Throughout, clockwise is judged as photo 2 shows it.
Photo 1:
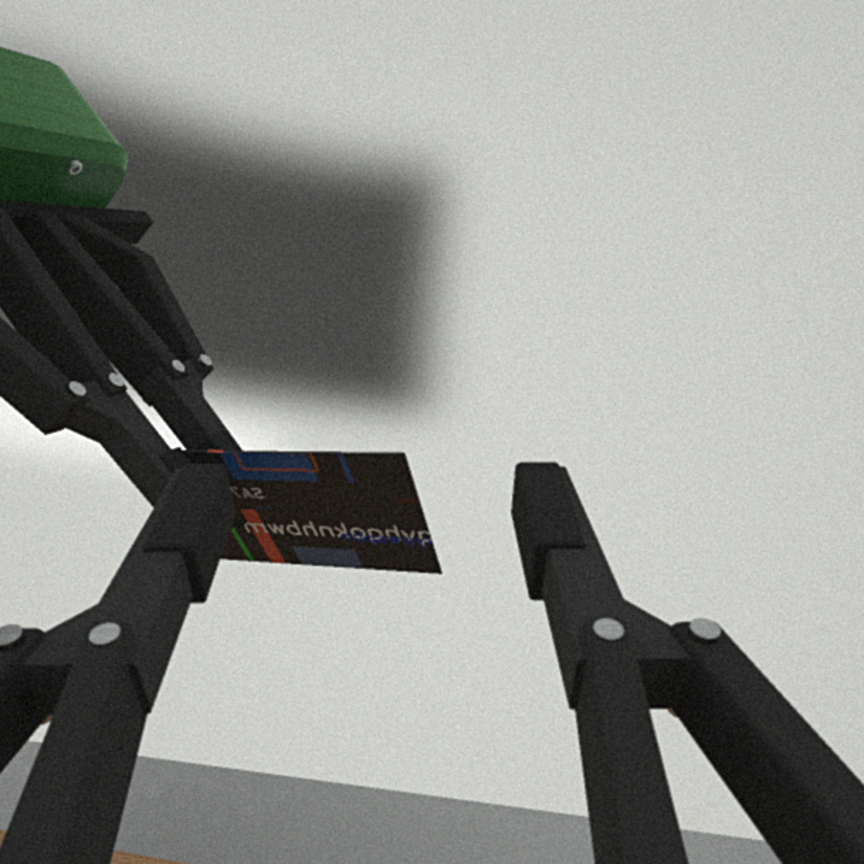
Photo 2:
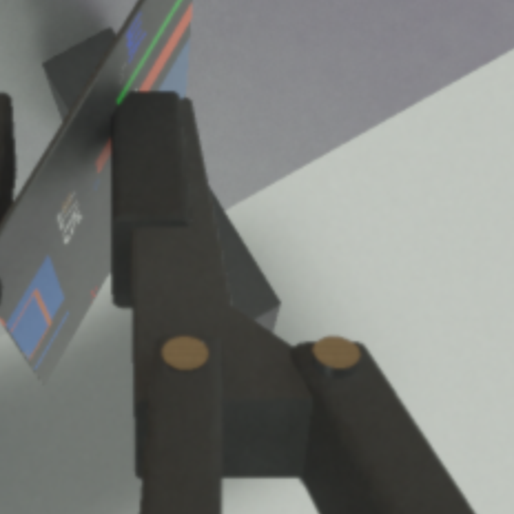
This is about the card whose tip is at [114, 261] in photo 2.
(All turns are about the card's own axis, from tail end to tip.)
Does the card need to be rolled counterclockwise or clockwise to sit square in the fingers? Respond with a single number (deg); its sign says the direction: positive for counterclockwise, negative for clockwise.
30
